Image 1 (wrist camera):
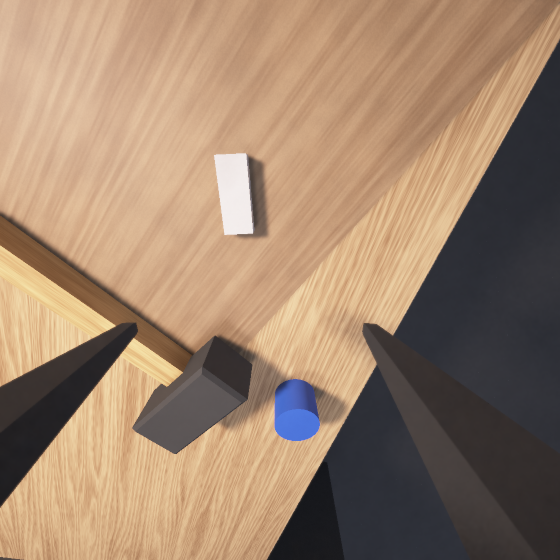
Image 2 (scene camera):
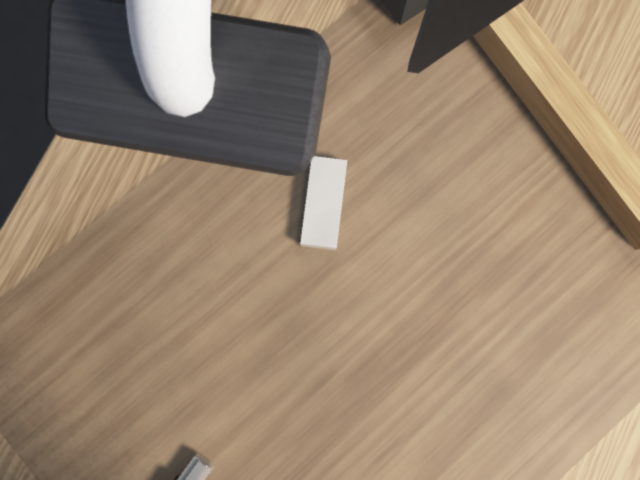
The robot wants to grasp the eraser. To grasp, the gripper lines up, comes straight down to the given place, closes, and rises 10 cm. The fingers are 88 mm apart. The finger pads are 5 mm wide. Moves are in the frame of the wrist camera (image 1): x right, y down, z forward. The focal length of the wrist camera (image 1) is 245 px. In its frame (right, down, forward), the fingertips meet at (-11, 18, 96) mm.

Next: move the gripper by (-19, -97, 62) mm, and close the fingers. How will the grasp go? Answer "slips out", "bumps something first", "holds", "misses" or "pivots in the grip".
holds

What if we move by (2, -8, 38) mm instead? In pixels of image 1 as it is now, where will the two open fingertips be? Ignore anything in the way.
(181, 298) and (343, 299)

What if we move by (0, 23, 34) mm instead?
(175, 357) and (341, 357)

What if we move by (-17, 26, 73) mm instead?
(173, 344) and (301, 344)

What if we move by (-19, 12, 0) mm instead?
(88, 356) and (314, 357)

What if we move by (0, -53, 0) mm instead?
(137, 190) and (362, 192)

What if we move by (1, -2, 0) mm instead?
(138, 321) and (364, 322)

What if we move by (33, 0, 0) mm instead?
(221, 326) and (446, 327)
